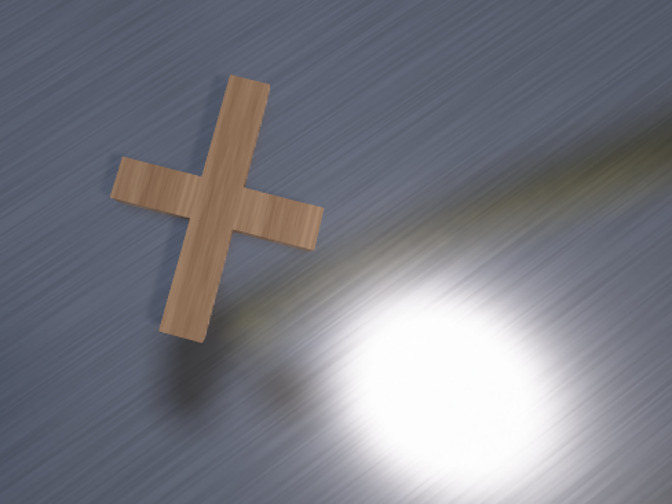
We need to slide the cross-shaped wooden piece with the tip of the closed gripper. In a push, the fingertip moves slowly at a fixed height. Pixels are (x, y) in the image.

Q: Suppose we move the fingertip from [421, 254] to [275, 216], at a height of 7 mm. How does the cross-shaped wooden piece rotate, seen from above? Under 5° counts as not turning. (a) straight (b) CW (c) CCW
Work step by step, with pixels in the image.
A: In the image, it goes mostly left.
The center of mass is at [217, 204].
The push's line passes through the center of mass.
Pushing left, through the center of mass, slides it with almost no turn.
Answer: a
